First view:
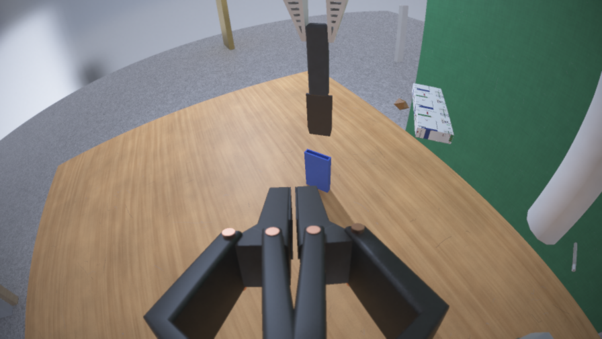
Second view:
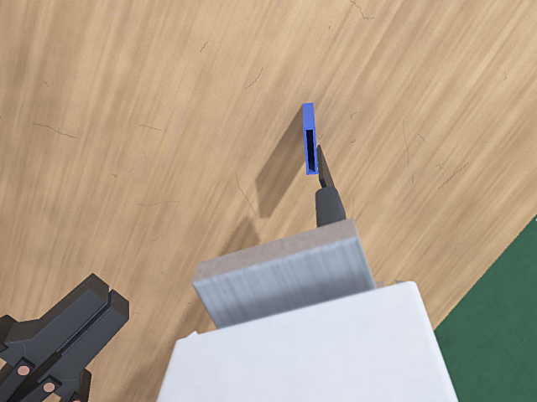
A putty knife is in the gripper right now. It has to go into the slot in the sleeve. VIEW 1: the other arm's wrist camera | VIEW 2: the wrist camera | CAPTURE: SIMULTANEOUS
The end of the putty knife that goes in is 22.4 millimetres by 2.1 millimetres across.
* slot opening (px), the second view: (310, 151)

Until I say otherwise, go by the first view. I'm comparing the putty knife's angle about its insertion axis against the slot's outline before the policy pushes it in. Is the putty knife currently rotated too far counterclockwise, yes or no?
Yes.
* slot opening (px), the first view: (317, 154)
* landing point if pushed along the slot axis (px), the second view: (323, 148)

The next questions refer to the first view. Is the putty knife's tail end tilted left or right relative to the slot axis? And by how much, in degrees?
0 deg
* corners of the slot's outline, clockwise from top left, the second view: (305, 129), (312, 129), (315, 172), (308, 172)
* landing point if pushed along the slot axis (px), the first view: (320, 150)
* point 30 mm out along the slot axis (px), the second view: (311, 174)
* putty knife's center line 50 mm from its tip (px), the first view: (318, 86)

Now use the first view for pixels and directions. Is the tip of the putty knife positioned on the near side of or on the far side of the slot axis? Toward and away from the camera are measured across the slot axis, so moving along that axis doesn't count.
far side

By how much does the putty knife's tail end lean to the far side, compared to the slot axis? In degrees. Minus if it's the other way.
0
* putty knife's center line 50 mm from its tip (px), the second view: (331, 212)

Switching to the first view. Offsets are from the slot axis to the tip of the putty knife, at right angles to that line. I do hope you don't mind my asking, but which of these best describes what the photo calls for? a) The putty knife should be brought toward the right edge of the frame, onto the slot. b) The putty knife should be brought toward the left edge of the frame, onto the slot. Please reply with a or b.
b
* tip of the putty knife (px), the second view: (325, 162)
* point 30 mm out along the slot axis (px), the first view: (316, 129)

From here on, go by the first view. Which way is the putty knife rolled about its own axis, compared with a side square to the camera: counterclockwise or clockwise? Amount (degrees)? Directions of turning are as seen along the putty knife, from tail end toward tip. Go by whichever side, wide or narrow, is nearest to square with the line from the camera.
clockwise, 14 deg

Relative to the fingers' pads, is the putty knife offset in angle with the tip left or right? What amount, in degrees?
0 deg
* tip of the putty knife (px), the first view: (319, 134)
